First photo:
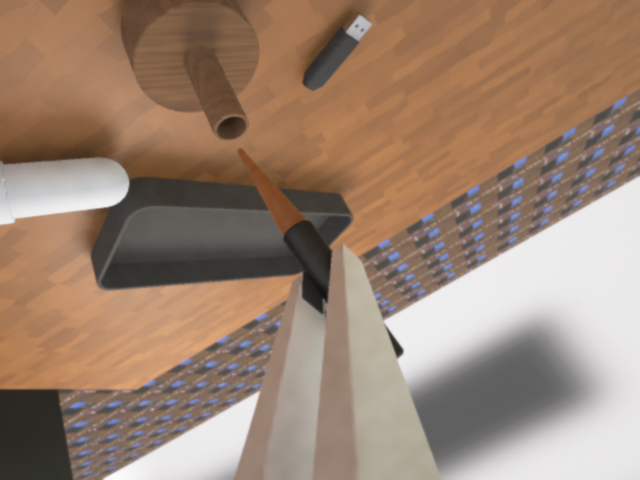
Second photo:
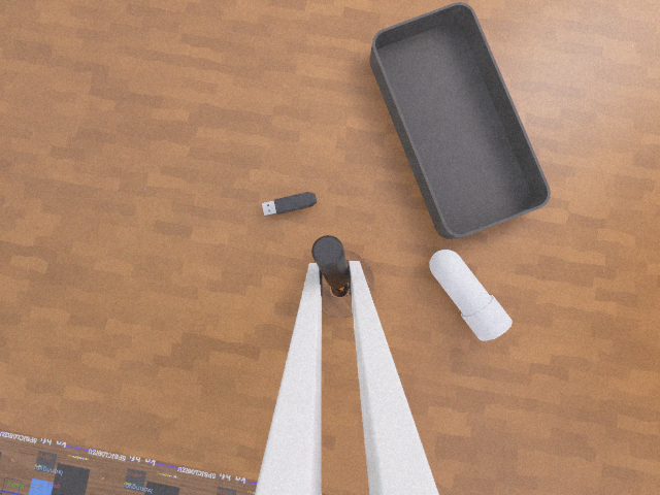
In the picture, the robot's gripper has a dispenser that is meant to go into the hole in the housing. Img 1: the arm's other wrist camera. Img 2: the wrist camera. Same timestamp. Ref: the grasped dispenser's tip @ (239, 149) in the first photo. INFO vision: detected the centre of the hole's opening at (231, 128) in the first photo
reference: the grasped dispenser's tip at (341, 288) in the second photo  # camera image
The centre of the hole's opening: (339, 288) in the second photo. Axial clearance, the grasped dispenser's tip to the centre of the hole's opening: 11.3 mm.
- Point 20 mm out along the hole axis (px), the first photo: (248, 163)
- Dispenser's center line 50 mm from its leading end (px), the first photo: (308, 246)
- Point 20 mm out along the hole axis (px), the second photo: (340, 290)
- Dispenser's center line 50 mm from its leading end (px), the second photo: (336, 274)
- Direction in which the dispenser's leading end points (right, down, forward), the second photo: [0.09, 0.27, 0.96]
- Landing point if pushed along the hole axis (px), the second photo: (341, 287)
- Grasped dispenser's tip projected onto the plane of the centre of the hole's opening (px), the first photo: (230, 130)
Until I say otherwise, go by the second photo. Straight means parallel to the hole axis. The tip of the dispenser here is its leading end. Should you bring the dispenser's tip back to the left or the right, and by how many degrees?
The left, 4°
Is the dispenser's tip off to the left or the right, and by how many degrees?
The right, 4°
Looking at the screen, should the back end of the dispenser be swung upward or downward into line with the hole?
downward
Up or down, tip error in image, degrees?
Down 12°
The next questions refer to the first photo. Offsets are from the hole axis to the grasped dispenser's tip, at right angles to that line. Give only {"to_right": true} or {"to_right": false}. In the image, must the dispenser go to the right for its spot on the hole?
{"to_right": true}
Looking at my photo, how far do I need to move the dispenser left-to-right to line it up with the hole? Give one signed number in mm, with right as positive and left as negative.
+0.9 mm
